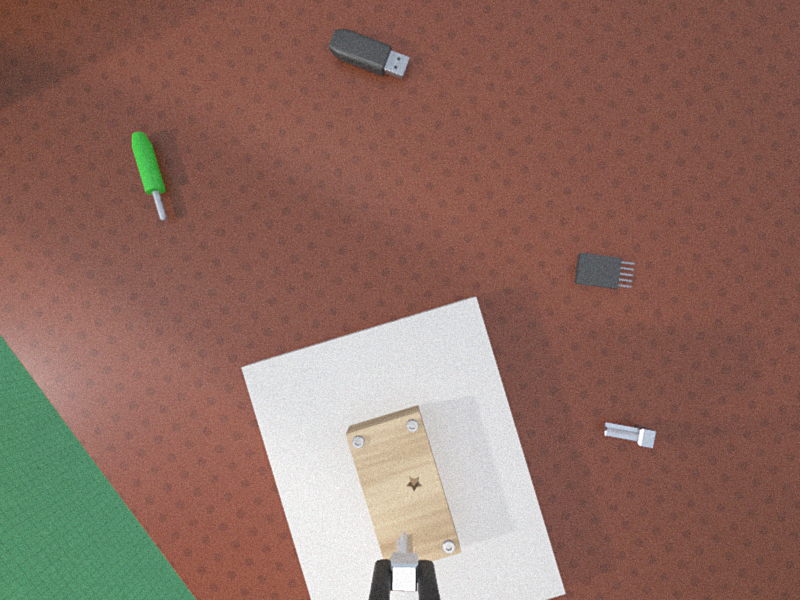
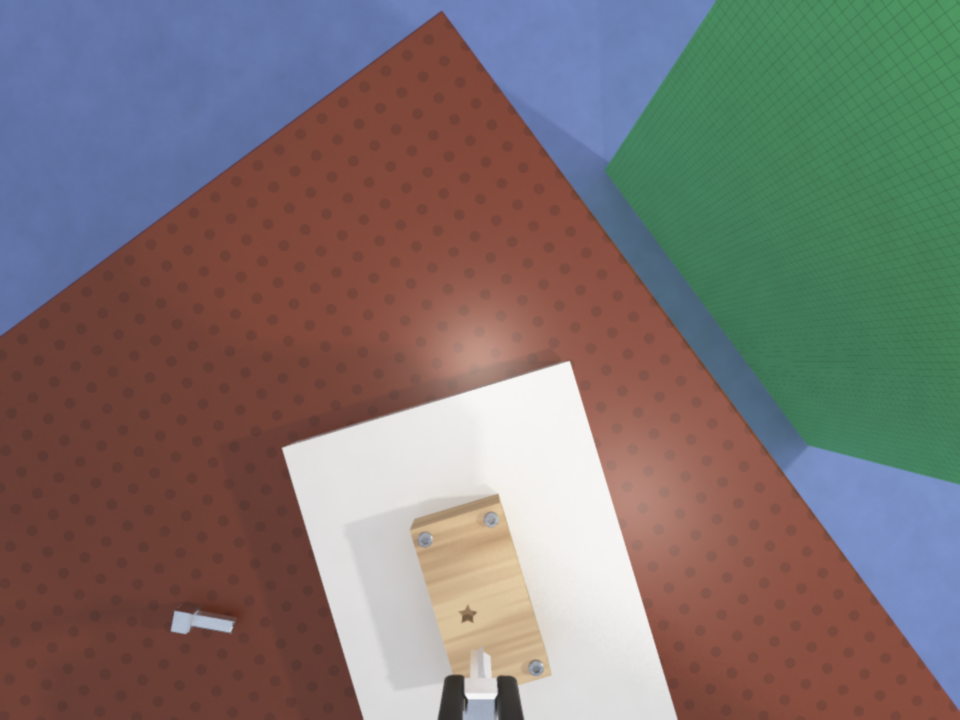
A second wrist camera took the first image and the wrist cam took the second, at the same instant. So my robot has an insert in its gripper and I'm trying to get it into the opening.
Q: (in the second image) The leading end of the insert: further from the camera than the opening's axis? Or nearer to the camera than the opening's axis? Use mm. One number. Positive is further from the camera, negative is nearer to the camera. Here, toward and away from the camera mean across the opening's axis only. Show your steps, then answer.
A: The second image: leading end at [479, 655], opening at [467, 615]
The first image: leading end at [405, 538], opening at [414, 483]
Let g be the gap along the axis, d the offset away from the second image's camera, and s the offset to the right in the second image
s ≈ 4.8 mm
In the second image it looks 12.4 mm out along the axis: 0.43 g + 0.9 d - 0.02 s = 12.4
In the first image it looks 21.7 mm out along the axis: 0.39 g - 0.92 d - 0.08 s = 21.7
Solving: g = 42.0 mm, d = -6.2 mm
Answer: -6.2
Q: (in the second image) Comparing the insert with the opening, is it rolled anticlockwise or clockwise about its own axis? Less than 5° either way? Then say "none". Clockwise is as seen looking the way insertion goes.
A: clockwise
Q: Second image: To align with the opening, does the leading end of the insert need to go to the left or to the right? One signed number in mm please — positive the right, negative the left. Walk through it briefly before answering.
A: Leading end at [479, 655], opening at [467, 615]
Gap along the axis ≈ 41.9 mm
Pushed straight in, it lands at [479, 600]
Its miss has a component of 11.3 px to the right
Scale that way ≈ 2.33 px/mm
Offset = 11.3 / 2.33 = 4.8 mm
Answer: -4.8
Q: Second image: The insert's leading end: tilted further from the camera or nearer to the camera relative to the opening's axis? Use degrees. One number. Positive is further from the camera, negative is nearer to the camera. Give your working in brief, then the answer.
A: Leading end at [479, 655]
20 mm back along its center line: [480, 692]
If it were straight, that would be at [479, 690]
The difference has a component of 2.1 px further from the camera
At about 3.2 px/mm, that's 2.1 / 3.2 = 0.7 mm
Its back end leans asin(0.7 / 20) = 2° that way, so its leading end points nearer to the camera
Answer: -2
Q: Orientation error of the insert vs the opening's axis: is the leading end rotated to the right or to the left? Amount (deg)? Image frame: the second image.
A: left, 1°
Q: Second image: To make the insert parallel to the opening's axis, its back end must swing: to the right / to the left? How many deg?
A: left, 1°
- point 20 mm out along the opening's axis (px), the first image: [415, 500]
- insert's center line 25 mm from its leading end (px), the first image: [404, 573]
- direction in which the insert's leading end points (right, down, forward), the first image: [0.02, 0.03, 1.00]
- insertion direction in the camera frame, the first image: [0.00, 0.00, 1.00]
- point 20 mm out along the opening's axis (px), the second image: [466, 639]
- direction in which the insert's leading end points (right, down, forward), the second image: [-0.02, -0.03, 1.00]
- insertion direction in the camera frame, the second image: [0.00, 0.00, 1.00]
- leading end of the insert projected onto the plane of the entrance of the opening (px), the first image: [404, 495]
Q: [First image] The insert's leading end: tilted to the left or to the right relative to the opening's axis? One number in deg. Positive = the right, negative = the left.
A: +1
